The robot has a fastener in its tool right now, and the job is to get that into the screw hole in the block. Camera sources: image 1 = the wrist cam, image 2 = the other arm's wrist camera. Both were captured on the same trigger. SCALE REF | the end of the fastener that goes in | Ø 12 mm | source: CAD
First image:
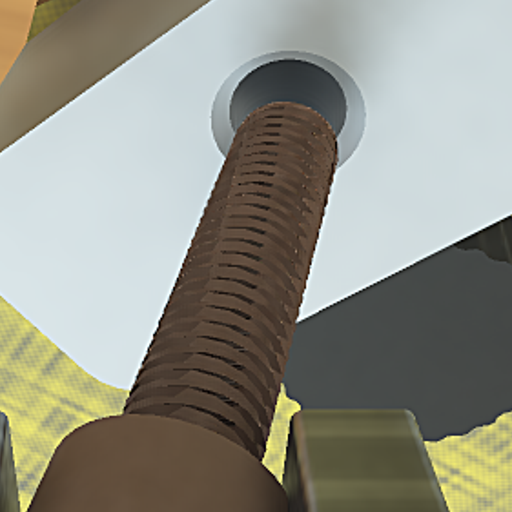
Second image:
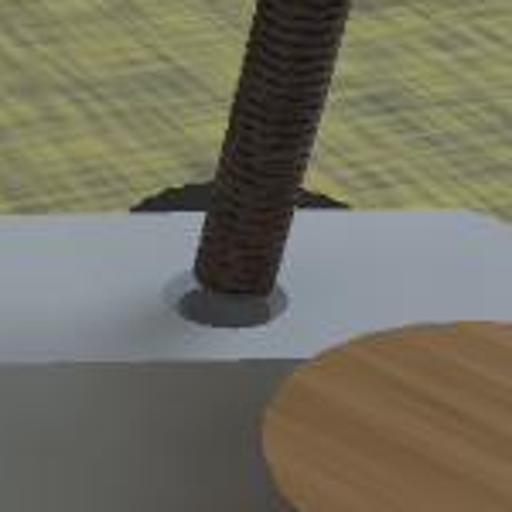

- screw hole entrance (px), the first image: (287, 121)
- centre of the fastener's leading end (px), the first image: (287, 145)
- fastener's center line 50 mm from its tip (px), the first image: (177, 480)
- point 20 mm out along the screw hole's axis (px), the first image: (287, 224)
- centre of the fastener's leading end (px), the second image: (232, 278)
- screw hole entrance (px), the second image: (225, 297)
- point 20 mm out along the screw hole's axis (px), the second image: (235, 167)
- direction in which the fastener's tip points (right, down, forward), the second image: [-0.14, 0.82, 0.55]
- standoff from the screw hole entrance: 1.9 mm
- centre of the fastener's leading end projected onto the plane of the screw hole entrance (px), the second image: (231, 290)
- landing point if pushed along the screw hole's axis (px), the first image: (287, 137)

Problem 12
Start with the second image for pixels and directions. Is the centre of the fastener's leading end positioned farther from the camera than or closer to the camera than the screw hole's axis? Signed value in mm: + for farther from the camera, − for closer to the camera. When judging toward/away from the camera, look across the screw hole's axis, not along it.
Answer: 1.9

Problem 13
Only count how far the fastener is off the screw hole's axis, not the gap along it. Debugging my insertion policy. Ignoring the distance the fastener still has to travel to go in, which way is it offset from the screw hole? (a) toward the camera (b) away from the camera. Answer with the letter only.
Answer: b

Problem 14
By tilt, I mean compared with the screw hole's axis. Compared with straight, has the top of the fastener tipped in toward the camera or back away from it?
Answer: It has tipped 4.8 degrees in toward the camera.

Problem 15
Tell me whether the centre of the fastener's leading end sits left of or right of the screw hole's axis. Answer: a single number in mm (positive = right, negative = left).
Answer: 0.9

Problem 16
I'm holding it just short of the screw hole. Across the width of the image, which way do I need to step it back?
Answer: To the left.
